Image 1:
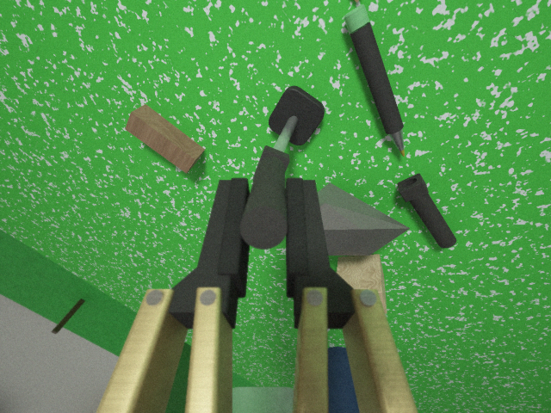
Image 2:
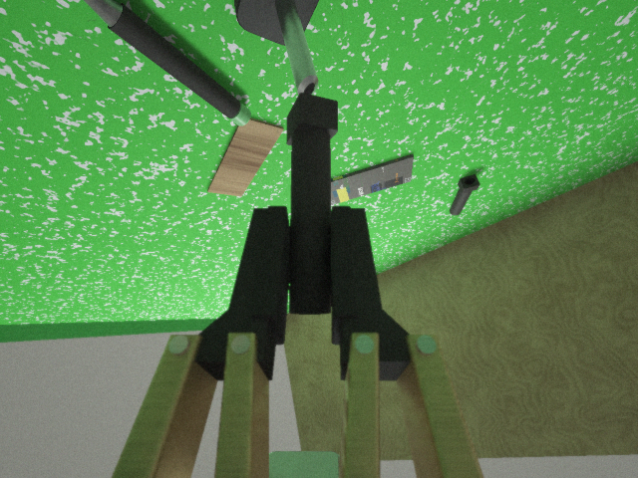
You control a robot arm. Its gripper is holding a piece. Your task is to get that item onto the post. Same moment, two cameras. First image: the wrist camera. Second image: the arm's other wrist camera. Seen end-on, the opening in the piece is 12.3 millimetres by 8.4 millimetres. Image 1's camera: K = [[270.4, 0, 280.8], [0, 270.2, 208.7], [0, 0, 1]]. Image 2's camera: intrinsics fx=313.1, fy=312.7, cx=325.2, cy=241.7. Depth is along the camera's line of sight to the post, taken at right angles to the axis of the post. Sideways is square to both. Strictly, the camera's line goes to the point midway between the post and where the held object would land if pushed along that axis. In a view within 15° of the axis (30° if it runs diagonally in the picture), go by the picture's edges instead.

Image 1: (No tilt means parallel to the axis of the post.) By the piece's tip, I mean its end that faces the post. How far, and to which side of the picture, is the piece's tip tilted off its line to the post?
5° to the left

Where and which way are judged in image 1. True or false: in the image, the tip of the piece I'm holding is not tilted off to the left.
False
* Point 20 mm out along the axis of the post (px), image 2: (319, 129)
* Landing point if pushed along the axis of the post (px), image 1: (275, 157)
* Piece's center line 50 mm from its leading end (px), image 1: (267, 196)
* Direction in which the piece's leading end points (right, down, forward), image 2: [0.00, -0.99, 0.13]

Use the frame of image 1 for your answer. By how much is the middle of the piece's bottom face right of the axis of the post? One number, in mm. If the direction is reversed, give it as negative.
0.2
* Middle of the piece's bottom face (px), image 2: (311, 109)
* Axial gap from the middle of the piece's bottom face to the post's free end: 8.3 mm
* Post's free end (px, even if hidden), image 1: (273, 159)

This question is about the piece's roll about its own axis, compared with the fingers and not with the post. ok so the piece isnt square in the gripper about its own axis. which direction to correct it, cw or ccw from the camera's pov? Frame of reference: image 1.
ccw

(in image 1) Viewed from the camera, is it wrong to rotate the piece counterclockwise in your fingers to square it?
No

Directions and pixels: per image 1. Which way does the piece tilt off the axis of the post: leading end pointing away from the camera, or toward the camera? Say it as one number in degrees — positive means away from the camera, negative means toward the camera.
19

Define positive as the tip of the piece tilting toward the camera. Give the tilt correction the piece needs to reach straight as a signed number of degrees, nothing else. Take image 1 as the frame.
19
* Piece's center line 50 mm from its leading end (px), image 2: (310, 236)

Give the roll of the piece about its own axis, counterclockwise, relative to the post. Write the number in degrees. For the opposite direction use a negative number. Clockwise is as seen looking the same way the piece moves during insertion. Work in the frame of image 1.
10

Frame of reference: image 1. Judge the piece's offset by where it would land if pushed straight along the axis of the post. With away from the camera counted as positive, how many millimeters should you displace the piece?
1.6 mm
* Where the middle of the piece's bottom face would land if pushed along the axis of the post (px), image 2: (307, 94)
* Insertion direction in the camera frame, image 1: [0.22, -0.63, 0.75]
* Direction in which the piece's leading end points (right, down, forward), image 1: [0.00, -0.41, 0.91]
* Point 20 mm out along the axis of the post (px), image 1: (265, 177)
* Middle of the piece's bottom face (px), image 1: (271, 164)
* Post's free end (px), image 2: (308, 90)

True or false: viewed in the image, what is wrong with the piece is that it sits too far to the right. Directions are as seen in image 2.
False
